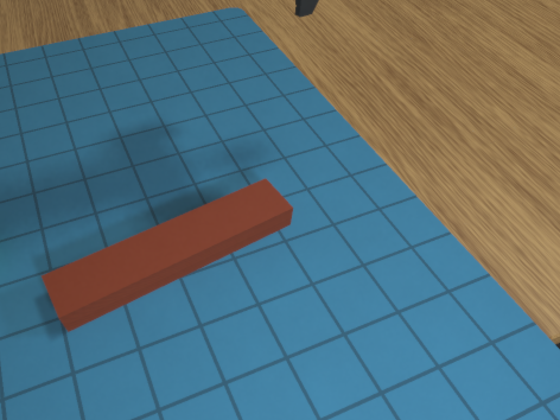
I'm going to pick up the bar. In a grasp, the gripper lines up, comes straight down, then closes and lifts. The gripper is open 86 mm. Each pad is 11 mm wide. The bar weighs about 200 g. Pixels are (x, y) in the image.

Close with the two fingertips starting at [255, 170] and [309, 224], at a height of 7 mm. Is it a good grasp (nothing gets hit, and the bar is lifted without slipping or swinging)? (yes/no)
no
